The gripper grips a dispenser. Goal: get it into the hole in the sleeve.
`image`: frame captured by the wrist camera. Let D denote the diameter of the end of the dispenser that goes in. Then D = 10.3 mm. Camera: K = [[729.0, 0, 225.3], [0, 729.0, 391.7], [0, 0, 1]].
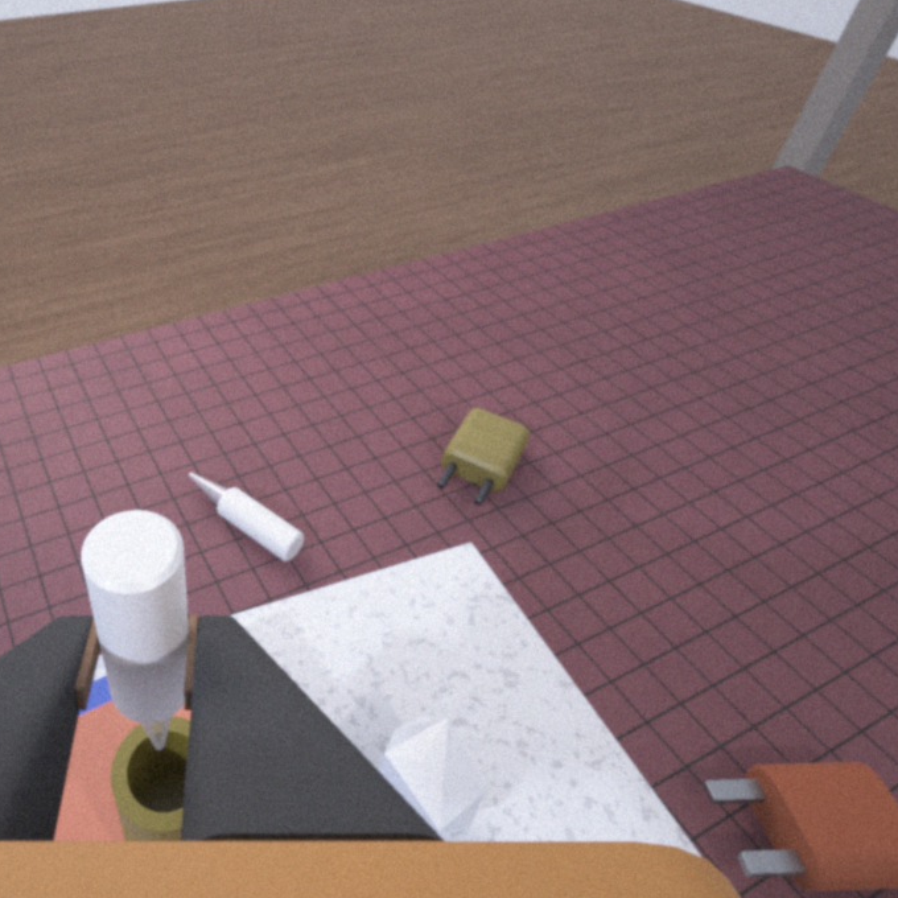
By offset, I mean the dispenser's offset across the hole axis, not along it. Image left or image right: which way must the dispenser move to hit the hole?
Image right
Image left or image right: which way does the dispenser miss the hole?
Image left
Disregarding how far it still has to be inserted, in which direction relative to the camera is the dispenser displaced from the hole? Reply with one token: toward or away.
toward
